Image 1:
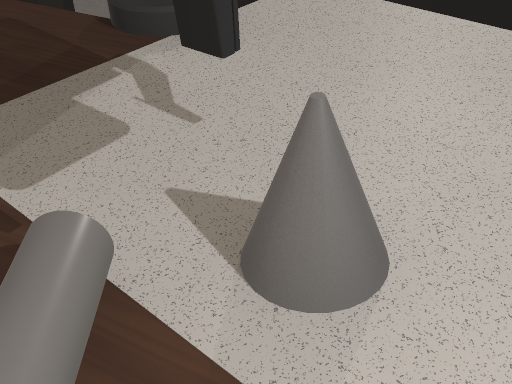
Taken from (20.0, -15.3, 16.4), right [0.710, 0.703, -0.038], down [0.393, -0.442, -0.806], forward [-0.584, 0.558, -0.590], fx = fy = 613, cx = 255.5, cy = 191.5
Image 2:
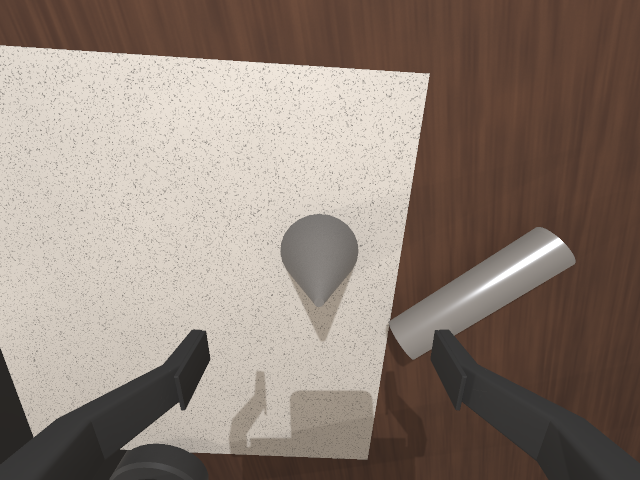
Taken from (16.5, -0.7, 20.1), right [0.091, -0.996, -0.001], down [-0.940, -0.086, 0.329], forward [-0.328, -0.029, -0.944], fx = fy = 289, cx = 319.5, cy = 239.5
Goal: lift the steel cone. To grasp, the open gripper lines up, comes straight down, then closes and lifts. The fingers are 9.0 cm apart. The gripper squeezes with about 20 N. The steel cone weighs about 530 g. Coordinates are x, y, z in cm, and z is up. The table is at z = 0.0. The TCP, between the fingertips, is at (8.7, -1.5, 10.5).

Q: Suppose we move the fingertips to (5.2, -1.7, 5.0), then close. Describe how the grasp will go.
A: The fingers miss it, and close on air.
